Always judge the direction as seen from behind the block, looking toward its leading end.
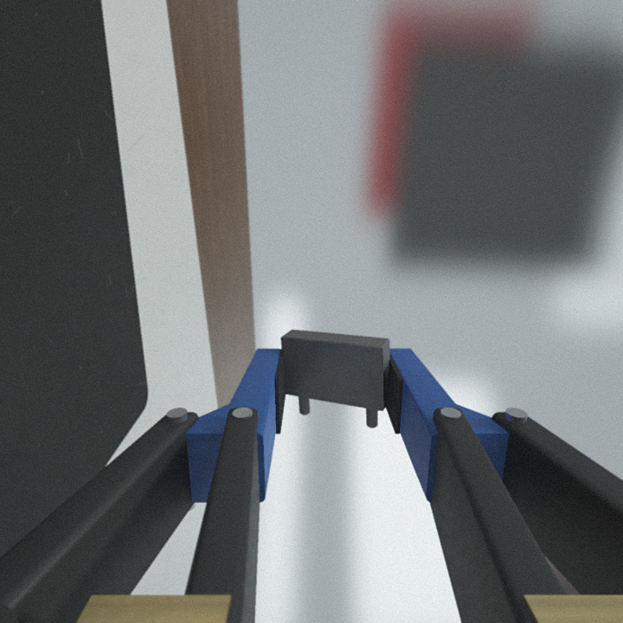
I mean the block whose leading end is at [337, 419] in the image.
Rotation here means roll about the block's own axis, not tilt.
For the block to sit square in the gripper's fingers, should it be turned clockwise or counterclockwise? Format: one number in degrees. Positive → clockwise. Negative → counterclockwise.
-25
